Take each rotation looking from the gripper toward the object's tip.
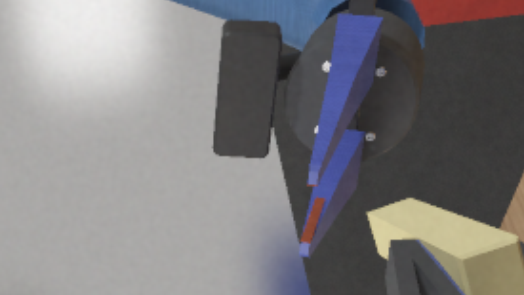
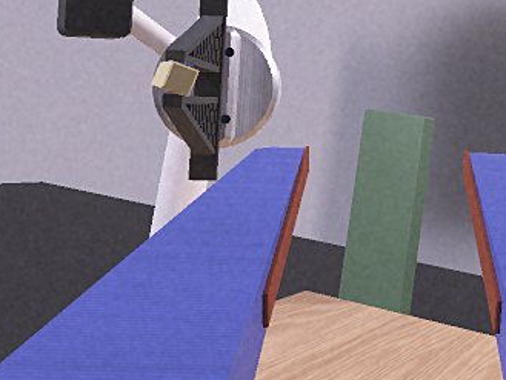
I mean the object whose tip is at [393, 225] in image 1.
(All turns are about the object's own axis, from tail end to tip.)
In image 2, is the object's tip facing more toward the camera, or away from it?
Toward
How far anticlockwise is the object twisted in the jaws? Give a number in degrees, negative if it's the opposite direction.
18
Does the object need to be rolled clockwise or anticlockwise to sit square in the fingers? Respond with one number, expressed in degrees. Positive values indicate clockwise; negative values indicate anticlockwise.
18
